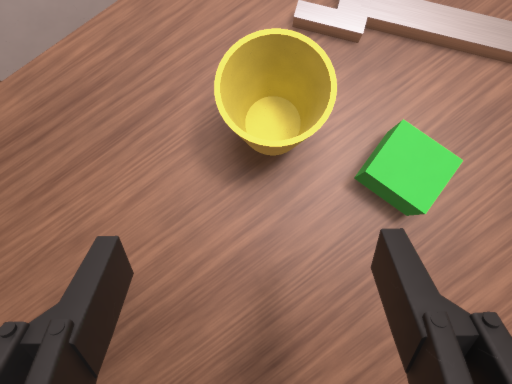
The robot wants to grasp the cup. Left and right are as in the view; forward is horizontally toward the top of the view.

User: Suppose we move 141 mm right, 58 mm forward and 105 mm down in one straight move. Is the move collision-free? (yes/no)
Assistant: no

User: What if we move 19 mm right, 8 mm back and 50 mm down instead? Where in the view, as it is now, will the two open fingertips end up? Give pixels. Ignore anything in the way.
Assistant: [196, 263] and [383, 259]

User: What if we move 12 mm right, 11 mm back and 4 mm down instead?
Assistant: [158, 282] and [402, 276]

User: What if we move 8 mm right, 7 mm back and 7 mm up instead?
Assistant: [138, 276] and [401, 270]

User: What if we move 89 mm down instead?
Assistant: [179, 245] and [333, 241]
